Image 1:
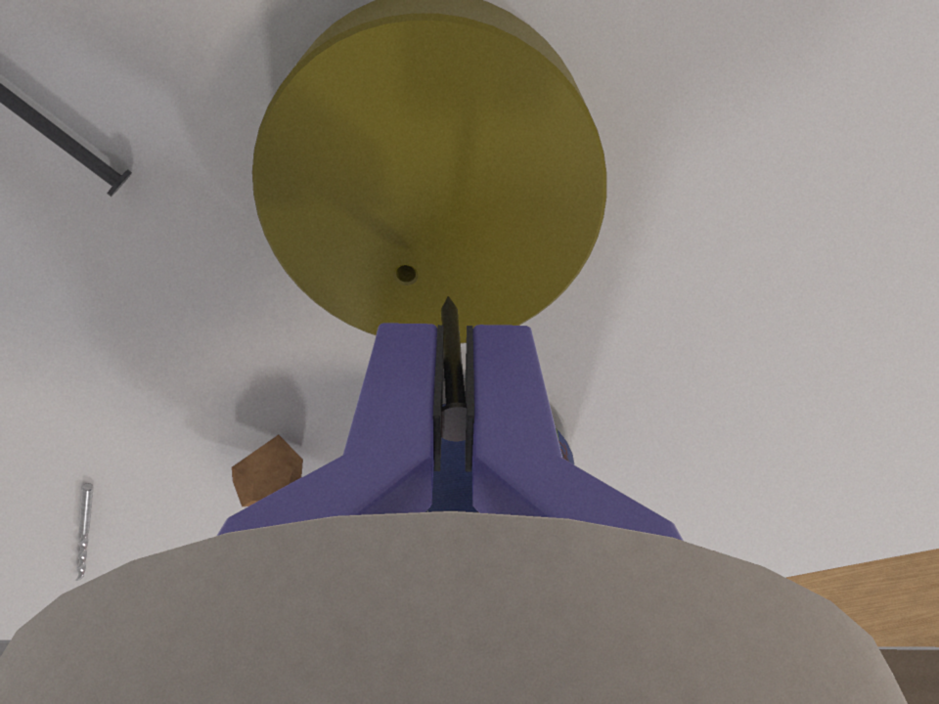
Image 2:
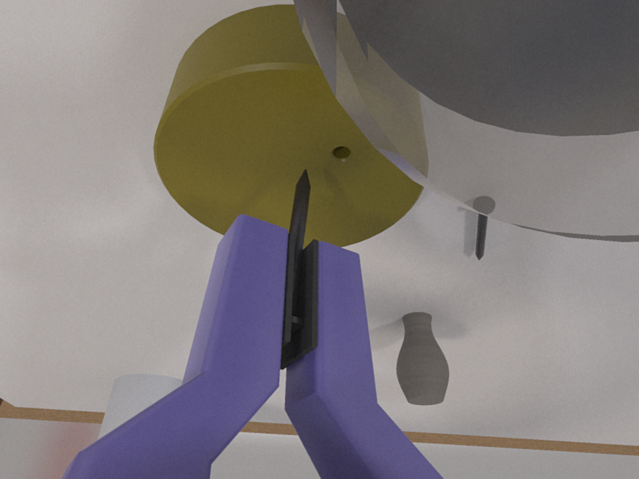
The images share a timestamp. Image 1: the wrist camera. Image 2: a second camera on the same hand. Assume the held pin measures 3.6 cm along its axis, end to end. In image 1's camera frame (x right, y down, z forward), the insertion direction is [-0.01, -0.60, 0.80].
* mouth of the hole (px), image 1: (405, 274)
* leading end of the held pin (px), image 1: (448, 297)
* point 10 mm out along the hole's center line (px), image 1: (402, 302)
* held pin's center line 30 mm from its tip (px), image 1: (455, 398)
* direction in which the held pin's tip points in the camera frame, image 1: [-0.06, -0.59, 0.81]
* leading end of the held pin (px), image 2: (305, 169)
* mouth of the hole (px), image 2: (341, 154)
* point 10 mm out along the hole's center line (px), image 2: (341, 187)
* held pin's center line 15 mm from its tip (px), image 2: (297, 227)
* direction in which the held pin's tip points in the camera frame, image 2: [0.08, -0.82, 0.57]
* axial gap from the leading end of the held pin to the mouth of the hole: 0.87 cm
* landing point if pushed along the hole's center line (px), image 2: (307, 140)
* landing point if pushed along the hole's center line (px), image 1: (449, 273)
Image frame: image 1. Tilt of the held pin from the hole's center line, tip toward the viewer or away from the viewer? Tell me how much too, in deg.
away, 1°
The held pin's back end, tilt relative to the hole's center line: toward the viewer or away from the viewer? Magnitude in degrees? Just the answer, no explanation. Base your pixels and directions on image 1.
toward, 1°
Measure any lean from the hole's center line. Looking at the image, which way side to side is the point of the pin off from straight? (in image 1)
Left
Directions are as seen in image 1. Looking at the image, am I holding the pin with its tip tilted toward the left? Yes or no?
Yes
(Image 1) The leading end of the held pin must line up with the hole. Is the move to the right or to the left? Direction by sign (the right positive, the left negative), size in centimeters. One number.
-0.87
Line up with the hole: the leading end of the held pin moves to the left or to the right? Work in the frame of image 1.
left
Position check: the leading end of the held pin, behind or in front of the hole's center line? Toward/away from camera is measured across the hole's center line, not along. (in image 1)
in front
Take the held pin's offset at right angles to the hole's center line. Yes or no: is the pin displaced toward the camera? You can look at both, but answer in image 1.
Yes
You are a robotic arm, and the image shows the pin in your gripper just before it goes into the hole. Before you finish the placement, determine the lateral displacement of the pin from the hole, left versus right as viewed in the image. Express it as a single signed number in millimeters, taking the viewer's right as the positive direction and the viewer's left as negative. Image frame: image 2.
-7.9 mm
